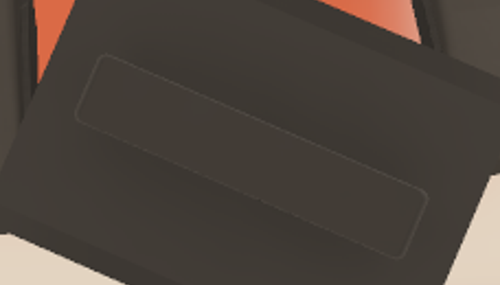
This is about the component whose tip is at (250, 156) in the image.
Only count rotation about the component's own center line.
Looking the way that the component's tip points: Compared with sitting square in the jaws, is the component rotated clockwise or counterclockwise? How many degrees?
counterclockwise, 30°
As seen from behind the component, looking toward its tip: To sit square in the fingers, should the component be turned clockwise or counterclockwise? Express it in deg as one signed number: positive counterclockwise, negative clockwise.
-30
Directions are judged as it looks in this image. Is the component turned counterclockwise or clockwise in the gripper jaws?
clockwise
